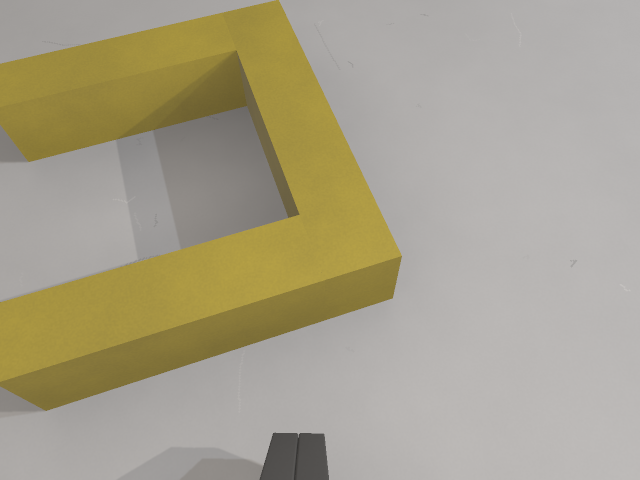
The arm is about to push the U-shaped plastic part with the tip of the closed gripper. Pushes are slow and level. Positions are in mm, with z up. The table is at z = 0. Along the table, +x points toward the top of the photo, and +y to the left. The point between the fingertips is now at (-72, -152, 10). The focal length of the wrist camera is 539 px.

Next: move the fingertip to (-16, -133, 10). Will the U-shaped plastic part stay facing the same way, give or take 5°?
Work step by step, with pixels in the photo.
The push goes from (299, 455) to (244, 277).
In the photo, it goes mostly up.
The center of mass is at (211, 167). Projected to the push's height, it's at (213, 175).
The push's line passes through the center of mass.
Pushing up, through the center of mass, slides it with almost no turn.
Answer: Yes.
